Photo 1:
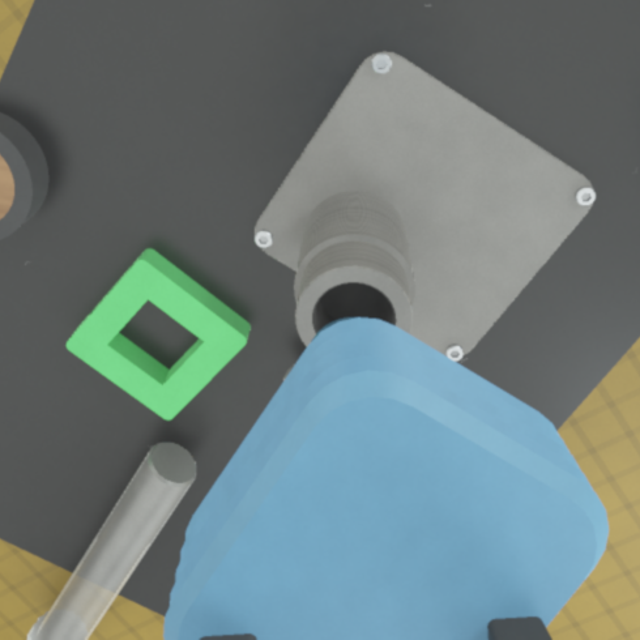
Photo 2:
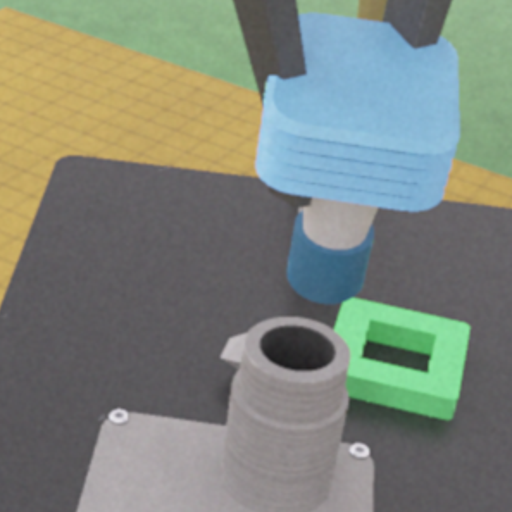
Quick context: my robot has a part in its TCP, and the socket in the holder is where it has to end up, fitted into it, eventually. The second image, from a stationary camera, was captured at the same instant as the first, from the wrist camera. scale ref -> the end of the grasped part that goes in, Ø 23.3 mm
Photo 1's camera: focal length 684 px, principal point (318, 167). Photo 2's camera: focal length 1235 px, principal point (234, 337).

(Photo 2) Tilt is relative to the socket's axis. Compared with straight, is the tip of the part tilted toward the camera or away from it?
The tip is tilted 9° away from the camera.

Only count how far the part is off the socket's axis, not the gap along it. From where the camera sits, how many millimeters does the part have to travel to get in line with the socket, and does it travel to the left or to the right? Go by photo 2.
4.7 mm, to the left

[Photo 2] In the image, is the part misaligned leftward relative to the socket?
No

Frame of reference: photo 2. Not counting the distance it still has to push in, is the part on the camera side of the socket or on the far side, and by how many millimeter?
On the camera side, 6.4 mm.
